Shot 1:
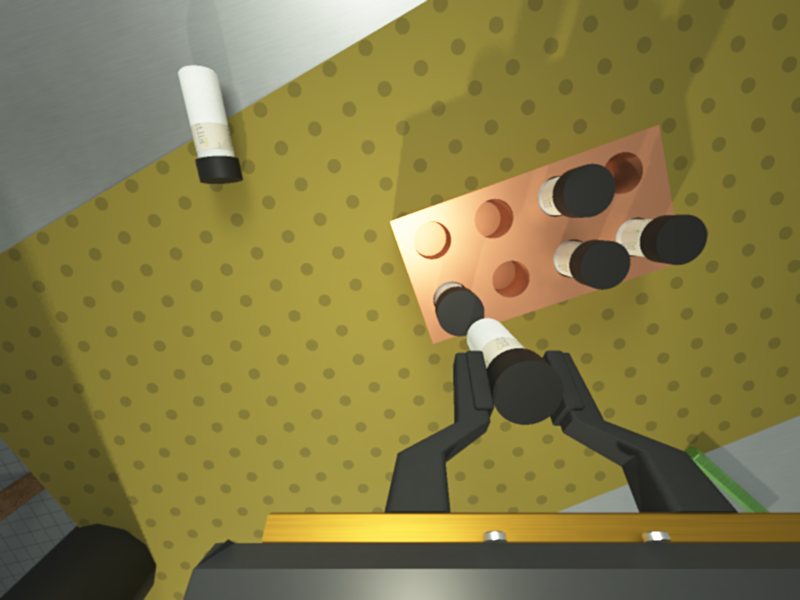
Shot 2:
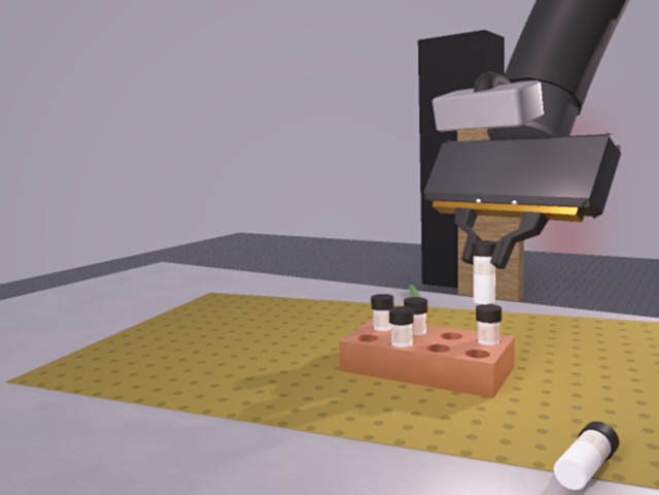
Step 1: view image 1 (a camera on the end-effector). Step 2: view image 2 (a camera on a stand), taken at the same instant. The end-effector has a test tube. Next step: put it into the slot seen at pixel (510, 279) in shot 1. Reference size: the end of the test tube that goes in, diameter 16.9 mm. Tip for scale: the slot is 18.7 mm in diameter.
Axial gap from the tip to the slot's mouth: 28.0 mm
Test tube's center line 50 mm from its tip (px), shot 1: (527, 393)
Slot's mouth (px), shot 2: (451, 336)
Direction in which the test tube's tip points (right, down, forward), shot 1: [0.01, -0.22, 0.97]

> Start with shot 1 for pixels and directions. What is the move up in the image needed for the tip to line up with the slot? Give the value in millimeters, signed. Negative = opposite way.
20.5

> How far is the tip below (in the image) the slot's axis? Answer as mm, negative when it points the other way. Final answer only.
20.5
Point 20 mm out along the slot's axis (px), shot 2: (450, 313)
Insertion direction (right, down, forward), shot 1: [0.01, -0.22, 0.97]
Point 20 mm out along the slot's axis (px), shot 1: (525, 286)
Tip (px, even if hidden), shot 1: (485, 336)
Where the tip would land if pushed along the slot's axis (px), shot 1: (472, 318)
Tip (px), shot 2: (484, 302)
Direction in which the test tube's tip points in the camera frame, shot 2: [0.05, 0.98, 0.17]
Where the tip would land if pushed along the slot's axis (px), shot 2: (484, 334)

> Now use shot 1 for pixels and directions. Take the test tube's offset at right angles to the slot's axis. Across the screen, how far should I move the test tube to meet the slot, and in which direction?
18.1 mm to the right

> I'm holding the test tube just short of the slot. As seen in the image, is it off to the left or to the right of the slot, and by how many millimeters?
To the left, 18.1 mm
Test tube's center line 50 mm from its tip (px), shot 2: (484, 242)
